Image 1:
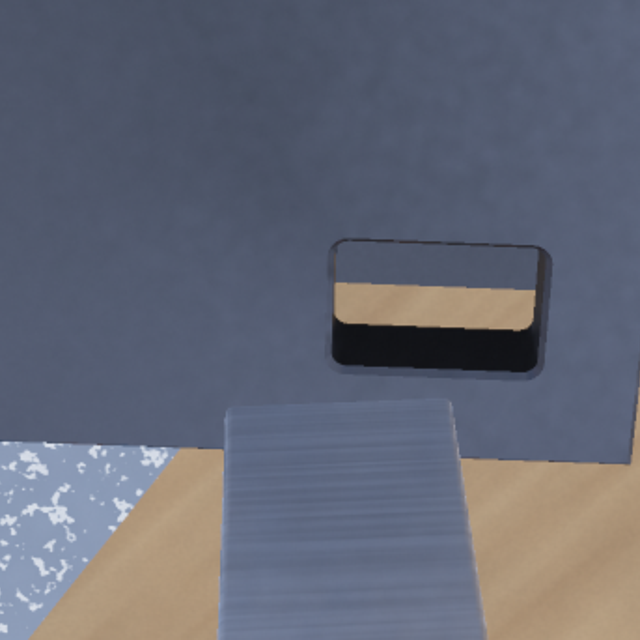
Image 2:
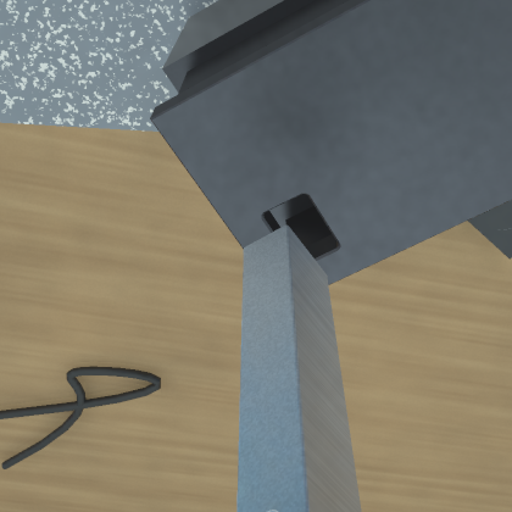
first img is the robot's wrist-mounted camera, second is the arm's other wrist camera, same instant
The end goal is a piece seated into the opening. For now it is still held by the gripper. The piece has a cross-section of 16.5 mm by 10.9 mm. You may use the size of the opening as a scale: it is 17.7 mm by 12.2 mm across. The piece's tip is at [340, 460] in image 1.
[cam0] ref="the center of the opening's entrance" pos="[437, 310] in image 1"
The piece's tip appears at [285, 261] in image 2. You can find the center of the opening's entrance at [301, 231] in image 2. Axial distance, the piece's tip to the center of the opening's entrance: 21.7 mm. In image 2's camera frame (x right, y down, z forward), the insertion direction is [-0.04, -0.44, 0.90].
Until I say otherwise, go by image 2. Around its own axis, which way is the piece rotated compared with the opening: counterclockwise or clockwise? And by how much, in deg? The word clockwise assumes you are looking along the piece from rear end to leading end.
3° counterclockwise
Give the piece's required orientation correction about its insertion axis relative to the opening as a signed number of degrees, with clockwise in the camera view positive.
3°
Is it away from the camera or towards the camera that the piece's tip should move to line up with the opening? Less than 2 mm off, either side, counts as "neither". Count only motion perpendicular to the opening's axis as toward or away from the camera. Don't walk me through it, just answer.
Away
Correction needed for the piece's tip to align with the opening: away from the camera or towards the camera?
Away
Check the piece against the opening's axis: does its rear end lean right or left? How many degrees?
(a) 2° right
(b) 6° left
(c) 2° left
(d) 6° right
a
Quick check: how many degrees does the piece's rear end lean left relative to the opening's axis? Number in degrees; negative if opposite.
-2
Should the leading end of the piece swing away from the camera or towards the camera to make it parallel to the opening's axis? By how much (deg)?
4° away
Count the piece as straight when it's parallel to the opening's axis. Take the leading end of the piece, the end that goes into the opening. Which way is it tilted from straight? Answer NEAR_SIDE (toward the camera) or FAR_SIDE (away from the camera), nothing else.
NEAR_SIDE
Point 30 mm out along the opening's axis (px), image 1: [441, 530]
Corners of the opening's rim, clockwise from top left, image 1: [334, 243], [547, 251], [537, 376], [330, 368]
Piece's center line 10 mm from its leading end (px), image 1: [344, 545]
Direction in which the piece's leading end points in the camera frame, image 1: [-0.07, -0.42, 0.90]
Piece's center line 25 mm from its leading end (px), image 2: [291, 348]
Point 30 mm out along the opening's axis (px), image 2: [305, 310]
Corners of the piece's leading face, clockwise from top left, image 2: [245, 247], [286, 225], [324, 274], [285, 294]
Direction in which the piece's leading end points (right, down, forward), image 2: [-0.07, -0.49, 0.87]
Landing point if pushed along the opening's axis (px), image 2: [285, 209]
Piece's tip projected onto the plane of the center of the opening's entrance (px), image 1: [349, 310]
